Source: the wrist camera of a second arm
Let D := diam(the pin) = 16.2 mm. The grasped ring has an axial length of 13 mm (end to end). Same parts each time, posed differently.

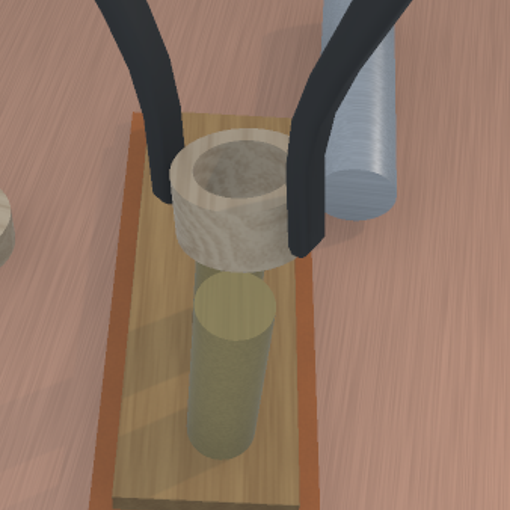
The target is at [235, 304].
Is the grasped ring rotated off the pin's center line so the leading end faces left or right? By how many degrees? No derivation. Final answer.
8 degrees right
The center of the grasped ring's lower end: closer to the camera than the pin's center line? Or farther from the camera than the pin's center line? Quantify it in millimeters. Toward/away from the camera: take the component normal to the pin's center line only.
0.0 mm
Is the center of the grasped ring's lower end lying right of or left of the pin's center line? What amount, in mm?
0.4 mm right
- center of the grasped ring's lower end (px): [246, 227]
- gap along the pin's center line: 25.7 mm

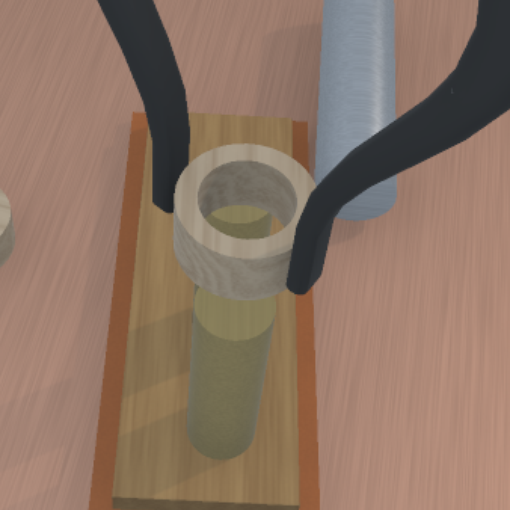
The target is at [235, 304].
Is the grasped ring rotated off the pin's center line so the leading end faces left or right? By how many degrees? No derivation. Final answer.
0 degrees
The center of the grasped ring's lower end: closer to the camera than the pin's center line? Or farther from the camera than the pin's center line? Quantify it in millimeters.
0.0 mm
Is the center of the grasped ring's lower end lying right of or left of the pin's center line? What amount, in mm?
0.0 mm
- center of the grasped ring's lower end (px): [242, 242]
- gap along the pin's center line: 21.0 mm

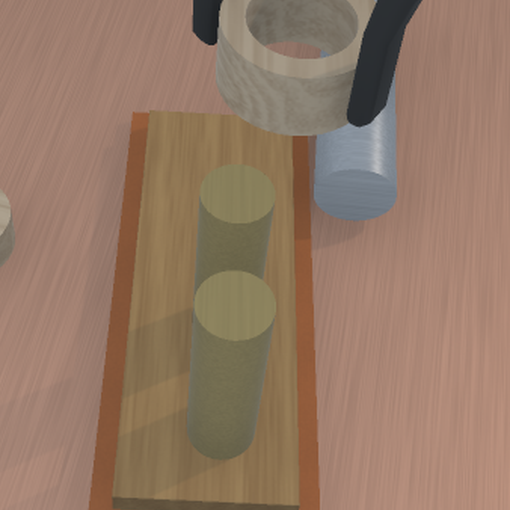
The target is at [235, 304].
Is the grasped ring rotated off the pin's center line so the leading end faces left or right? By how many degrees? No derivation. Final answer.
0 degrees
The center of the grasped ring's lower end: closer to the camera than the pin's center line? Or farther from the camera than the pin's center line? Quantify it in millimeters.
8.5 mm farther
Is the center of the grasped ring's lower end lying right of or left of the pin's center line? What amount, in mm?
4.9 mm right
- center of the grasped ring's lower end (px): [293, 78]
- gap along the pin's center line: 55.6 mm

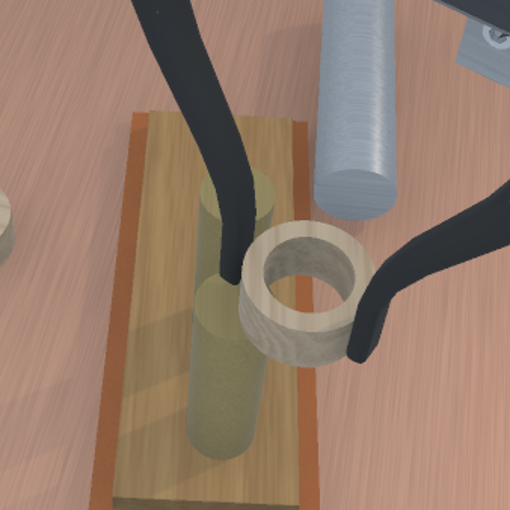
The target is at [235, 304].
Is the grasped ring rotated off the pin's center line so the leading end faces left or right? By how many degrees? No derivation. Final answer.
1 degree right
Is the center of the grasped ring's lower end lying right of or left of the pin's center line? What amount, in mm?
13.2 mm right
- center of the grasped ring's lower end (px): [302, 311]
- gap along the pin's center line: 0.6 mm

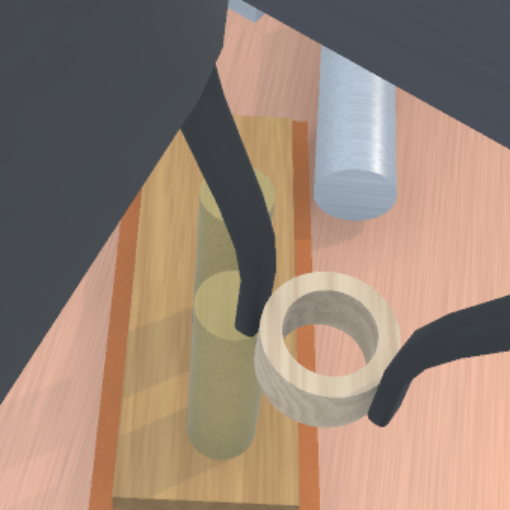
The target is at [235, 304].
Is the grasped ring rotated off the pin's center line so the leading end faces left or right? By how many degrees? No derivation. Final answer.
1 degree left
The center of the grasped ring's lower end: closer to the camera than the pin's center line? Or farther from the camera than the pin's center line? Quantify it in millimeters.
10.7 mm closer
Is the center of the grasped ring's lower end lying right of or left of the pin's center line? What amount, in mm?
18.2 mm right
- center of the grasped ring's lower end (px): [320, 364]
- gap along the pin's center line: 1.8 mm

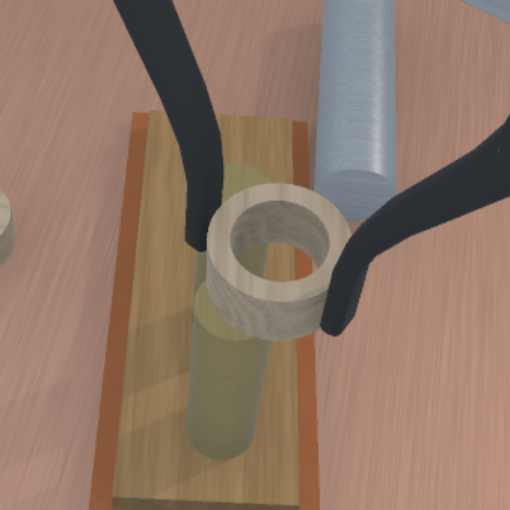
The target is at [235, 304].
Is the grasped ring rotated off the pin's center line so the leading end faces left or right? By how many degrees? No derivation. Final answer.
2 degrees right
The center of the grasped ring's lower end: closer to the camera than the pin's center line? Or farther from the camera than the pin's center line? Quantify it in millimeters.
4.0 mm closer
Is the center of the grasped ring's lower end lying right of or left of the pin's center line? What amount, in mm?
6.9 mm right
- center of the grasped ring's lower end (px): [275, 281]
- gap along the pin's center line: 16.1 mm

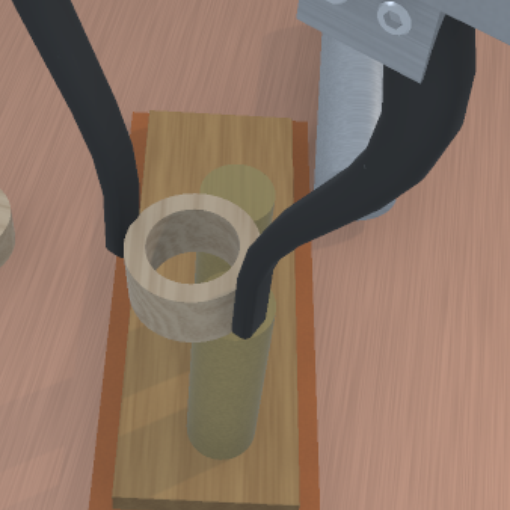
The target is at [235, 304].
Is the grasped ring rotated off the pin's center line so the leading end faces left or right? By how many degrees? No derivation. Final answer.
4 degrees right
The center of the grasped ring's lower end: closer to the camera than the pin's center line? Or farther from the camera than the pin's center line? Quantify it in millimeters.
1.4 mm closer
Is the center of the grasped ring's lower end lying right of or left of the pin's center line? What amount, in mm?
8.1 mm left
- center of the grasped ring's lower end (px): [194, 287]
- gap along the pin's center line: 7.0 mm
